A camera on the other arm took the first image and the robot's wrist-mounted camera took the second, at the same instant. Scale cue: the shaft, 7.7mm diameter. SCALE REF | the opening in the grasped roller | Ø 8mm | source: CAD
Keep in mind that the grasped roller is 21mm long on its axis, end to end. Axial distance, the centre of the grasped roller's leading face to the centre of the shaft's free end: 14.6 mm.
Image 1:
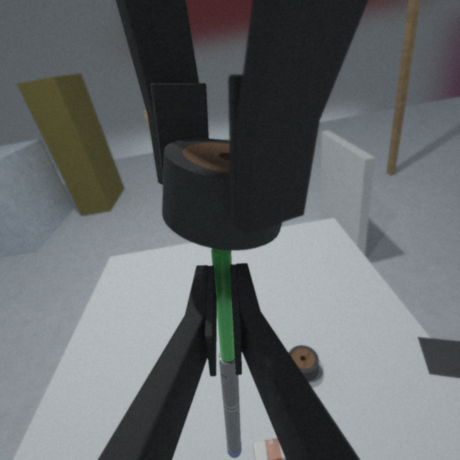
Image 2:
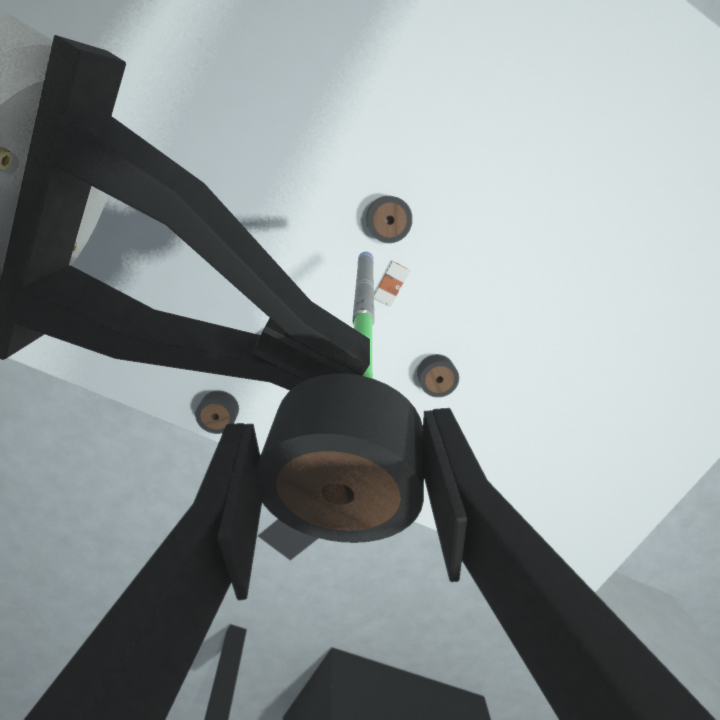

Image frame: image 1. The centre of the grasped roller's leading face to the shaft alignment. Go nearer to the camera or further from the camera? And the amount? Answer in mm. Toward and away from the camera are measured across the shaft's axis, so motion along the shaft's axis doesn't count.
Further, 2.4 mm

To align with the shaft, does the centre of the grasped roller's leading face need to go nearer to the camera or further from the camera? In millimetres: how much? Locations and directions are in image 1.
Further, 2.4 mm

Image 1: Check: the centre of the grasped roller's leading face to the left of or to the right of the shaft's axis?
Right

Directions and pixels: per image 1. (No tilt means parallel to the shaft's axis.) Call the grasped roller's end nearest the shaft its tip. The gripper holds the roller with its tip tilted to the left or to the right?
The tip is tilted to the left.

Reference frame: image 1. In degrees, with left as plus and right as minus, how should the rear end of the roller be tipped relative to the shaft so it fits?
+11°
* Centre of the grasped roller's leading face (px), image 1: (222, 217)
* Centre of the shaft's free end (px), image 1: (221, 248)
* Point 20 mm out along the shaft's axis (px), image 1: (217, 200)
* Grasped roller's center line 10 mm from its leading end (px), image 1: (226, 190)
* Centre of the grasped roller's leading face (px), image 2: (349, 429)
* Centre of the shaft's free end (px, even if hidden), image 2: (360, 401)
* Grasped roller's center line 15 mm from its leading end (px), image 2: (341, 473)
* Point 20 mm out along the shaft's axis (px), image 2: (358, 442)
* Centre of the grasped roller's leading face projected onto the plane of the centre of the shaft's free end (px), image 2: (351, 400)
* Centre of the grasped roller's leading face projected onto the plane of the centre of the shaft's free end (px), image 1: (224, 252)
